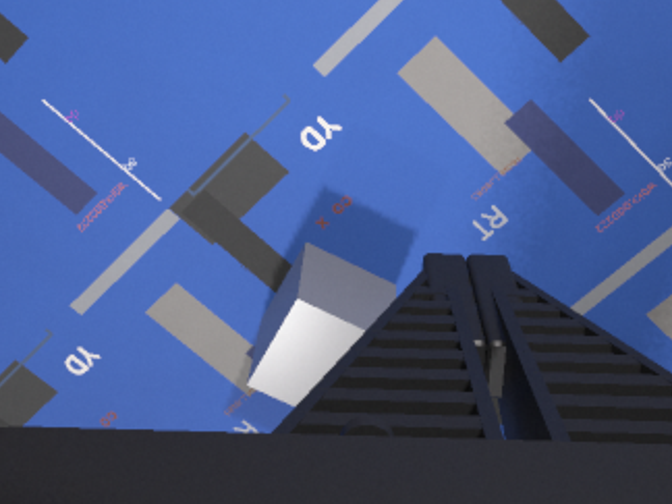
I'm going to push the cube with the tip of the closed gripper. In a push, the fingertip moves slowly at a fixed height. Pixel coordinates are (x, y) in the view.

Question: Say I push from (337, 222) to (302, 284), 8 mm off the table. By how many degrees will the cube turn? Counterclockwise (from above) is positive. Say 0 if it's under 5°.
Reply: 27
